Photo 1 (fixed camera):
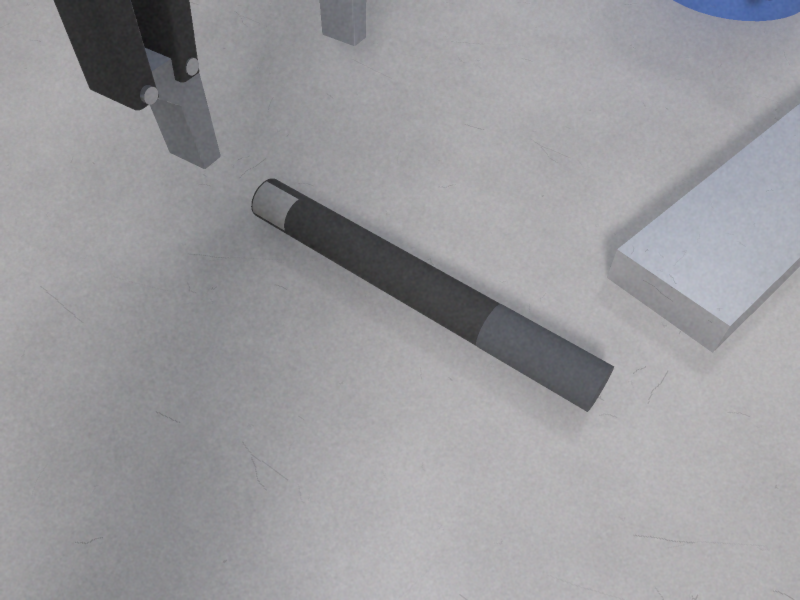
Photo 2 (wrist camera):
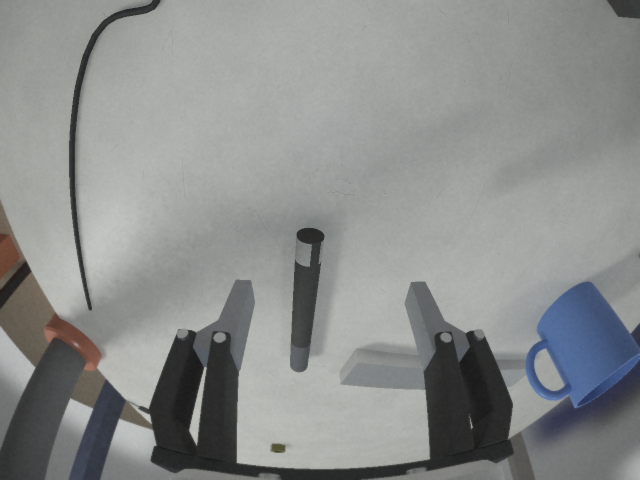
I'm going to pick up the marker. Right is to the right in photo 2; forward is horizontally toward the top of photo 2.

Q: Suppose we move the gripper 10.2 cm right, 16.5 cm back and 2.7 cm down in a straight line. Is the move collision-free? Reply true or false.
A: true
